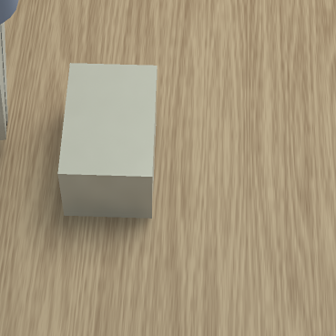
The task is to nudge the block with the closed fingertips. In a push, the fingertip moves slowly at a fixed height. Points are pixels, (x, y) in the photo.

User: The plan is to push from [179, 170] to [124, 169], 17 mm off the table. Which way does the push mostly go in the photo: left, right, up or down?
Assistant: left

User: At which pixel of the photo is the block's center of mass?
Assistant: [110, 140]

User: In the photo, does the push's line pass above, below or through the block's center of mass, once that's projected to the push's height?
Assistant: Below it

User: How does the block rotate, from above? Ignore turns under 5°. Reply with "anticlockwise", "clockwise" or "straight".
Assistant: clockwise
